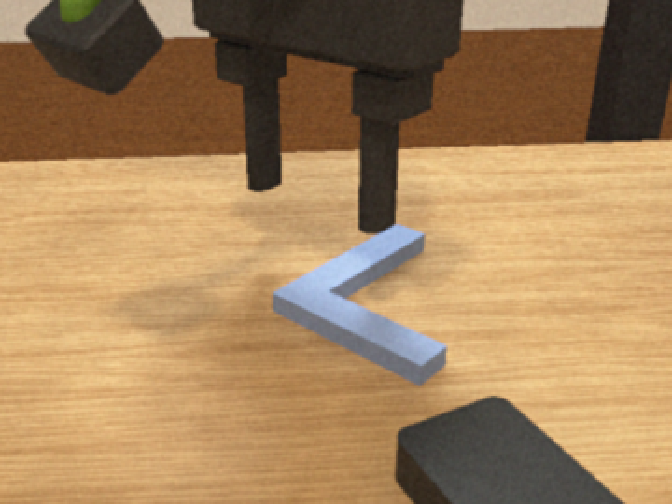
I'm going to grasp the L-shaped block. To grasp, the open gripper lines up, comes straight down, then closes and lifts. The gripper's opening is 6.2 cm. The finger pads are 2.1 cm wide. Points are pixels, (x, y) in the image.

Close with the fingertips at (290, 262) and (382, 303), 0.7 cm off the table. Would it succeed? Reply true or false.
true
